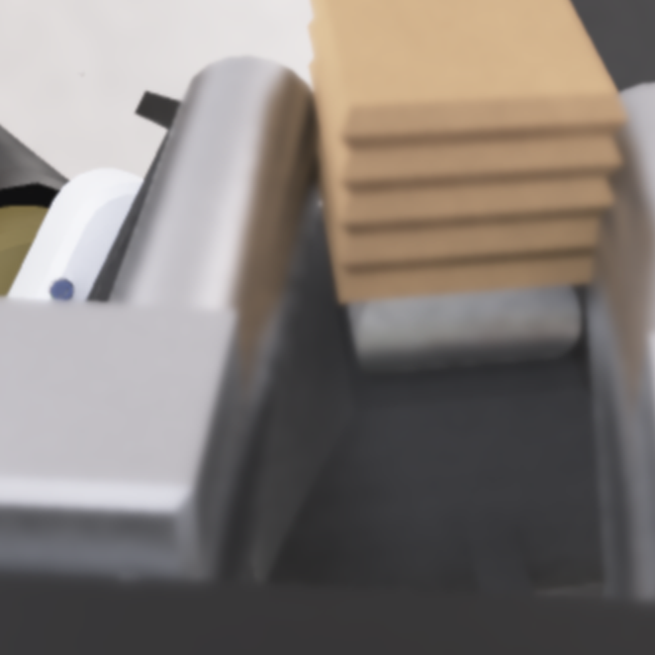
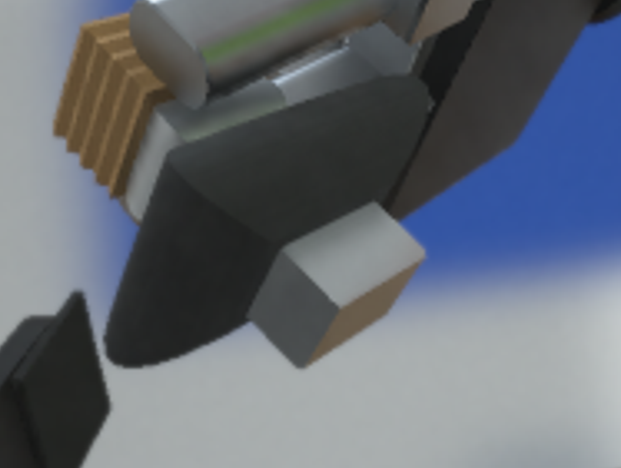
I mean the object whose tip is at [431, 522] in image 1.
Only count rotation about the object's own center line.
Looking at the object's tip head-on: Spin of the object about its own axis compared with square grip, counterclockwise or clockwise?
Clockwise

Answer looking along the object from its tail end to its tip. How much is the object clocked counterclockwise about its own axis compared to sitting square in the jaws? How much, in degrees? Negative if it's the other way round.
12

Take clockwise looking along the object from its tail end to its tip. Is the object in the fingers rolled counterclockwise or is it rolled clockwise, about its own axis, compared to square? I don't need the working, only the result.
Counterclockwise

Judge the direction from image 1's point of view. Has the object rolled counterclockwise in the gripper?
Yes
